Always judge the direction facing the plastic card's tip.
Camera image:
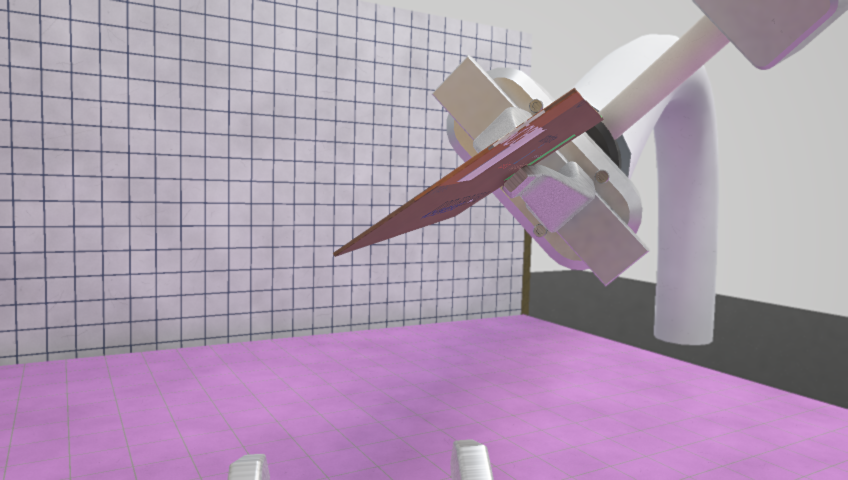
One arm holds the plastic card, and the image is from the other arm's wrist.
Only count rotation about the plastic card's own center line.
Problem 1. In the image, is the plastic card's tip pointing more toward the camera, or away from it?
Toward

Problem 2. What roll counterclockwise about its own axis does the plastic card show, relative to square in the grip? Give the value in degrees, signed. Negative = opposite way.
-10

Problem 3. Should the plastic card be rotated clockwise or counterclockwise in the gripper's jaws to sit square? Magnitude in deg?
Counterclockwise, 10°
